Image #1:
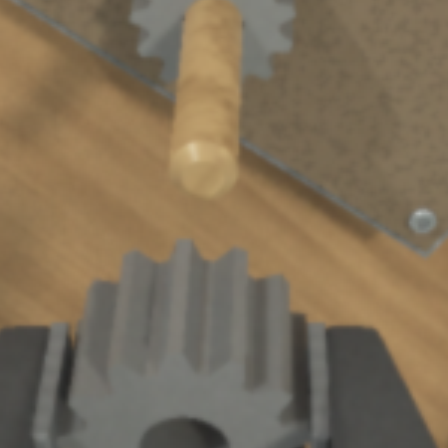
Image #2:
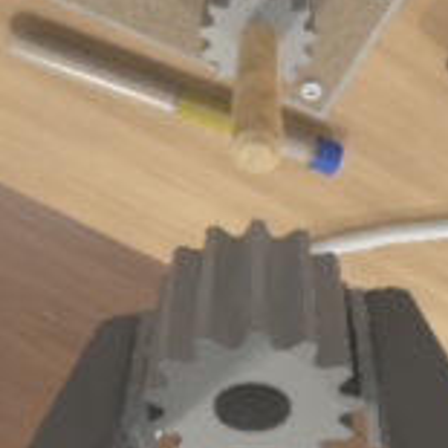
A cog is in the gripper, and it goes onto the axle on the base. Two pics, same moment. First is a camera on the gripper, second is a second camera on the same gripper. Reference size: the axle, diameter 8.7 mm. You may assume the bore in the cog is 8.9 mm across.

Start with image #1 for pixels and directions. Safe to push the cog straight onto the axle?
Yes. It's lined up and straight, so guide it straight on.
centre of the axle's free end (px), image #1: (202, 178)
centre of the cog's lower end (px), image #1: (192, 333)
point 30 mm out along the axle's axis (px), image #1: (192, 328)
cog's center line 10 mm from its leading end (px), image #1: (188, 395)
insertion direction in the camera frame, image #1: [0.00, -0.63, 0.77]
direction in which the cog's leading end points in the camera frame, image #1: [0.00, -0.63, 0.77]
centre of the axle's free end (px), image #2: (256, 157)
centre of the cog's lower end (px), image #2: (253, 291)
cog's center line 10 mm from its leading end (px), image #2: (253, 351)
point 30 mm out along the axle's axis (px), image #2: (254, 287)
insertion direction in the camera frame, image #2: [0.01, -0.57, 0.82]
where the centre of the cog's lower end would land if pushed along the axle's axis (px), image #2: (255, 157)
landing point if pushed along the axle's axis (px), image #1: (203, 178)

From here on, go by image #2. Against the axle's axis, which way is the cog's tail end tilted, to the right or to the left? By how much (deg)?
0°
